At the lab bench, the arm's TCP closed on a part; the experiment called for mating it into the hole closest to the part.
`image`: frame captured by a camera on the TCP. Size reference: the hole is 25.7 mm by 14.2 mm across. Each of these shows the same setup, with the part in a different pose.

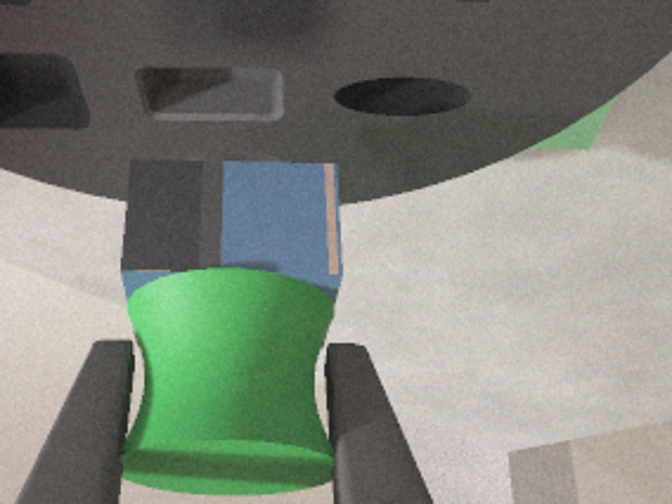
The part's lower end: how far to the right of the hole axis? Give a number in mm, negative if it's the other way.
5.4
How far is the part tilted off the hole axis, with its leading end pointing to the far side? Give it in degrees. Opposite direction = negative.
0
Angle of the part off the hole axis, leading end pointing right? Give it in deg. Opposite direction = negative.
-2
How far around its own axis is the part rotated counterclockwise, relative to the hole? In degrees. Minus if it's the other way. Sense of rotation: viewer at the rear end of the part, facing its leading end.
-4
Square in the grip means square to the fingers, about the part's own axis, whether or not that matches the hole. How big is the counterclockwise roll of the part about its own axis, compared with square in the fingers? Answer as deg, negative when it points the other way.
0
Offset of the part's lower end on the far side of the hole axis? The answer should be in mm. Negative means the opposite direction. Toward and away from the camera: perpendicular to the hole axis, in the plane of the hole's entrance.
-1.0
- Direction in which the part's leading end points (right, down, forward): [0.01, -0.86, 0.52]
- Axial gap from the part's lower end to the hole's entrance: 15.9 mm

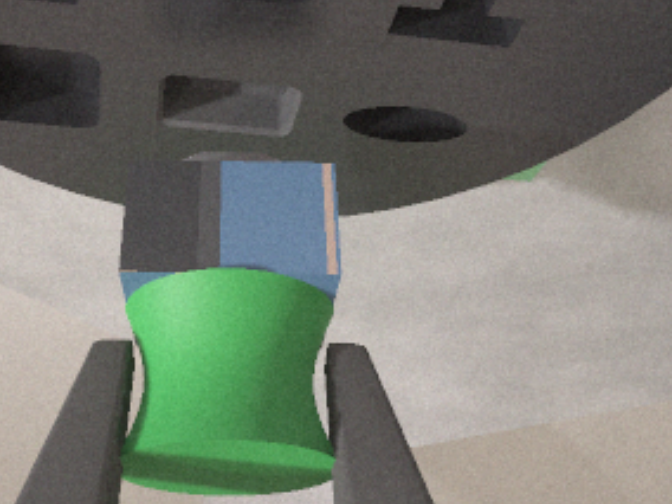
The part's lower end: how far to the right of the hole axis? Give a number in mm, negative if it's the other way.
1.0
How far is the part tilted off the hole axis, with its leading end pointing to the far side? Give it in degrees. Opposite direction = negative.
0
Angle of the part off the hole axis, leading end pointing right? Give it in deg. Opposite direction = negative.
0
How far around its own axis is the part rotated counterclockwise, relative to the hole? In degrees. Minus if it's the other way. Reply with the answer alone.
7
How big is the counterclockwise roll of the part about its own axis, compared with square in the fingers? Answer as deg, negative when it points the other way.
0
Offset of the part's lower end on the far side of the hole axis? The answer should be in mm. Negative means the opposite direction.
-5.8
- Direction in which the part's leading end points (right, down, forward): [0.00, -0.86, 0.52]
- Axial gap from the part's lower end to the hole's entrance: 17.3 mm

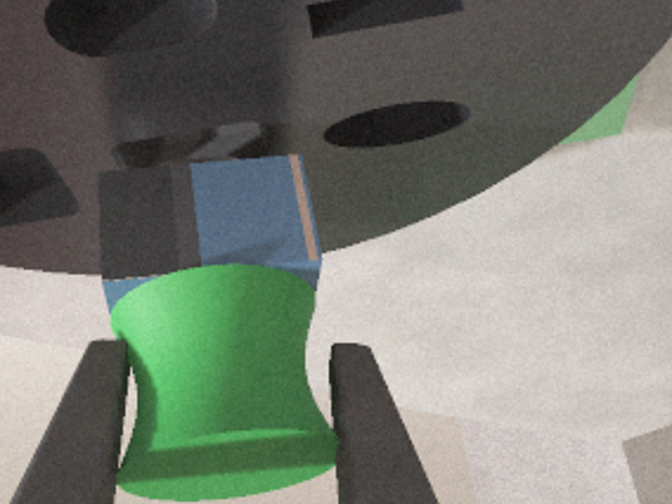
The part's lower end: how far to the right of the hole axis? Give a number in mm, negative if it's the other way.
0.5
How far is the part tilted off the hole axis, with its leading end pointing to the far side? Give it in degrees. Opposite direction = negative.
1
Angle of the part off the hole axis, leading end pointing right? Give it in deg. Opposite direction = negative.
-4
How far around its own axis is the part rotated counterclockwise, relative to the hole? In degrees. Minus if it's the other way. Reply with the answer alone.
-13
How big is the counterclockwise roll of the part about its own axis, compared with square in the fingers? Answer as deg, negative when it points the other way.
0
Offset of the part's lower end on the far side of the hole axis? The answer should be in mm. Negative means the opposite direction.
2.2
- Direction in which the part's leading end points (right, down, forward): [-0.13, -0.83, 0.55]
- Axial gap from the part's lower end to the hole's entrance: 0.6 mm

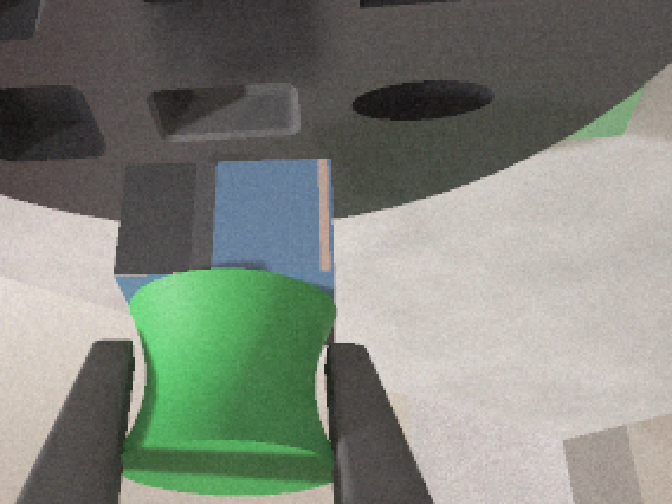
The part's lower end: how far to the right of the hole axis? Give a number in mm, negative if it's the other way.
2.7
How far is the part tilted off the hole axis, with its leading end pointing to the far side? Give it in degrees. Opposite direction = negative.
0
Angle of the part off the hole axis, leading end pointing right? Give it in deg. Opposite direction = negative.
1
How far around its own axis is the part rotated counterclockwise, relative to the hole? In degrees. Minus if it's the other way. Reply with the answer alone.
-1
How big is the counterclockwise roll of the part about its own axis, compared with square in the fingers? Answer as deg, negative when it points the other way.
7
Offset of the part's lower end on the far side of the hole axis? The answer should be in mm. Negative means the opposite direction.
0.3
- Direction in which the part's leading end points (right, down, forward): [0.02, -0.86, 0.52]
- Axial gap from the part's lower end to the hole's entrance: 10.8 mm

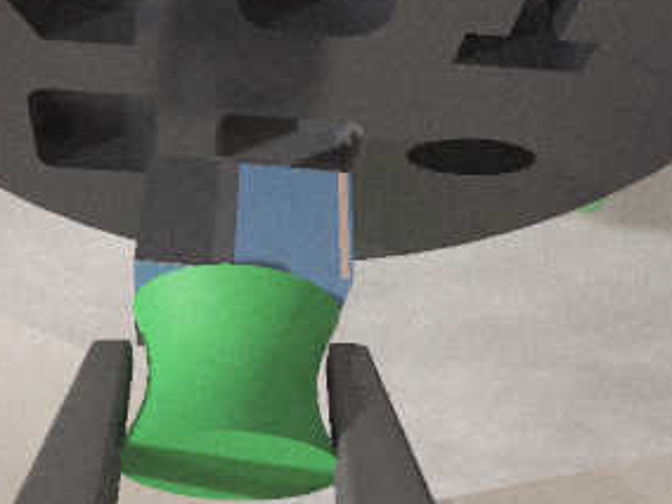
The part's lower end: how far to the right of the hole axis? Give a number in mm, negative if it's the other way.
-8.1
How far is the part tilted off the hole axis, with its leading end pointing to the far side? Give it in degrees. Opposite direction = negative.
0
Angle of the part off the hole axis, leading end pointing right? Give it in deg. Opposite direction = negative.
2
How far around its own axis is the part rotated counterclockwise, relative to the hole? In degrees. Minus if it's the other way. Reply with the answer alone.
0
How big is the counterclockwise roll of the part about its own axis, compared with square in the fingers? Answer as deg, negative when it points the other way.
-4
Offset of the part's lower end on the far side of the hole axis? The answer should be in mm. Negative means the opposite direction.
-3.3
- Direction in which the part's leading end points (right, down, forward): [0.04, -0.82, 0.57]
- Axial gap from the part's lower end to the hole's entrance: 8.3 mm
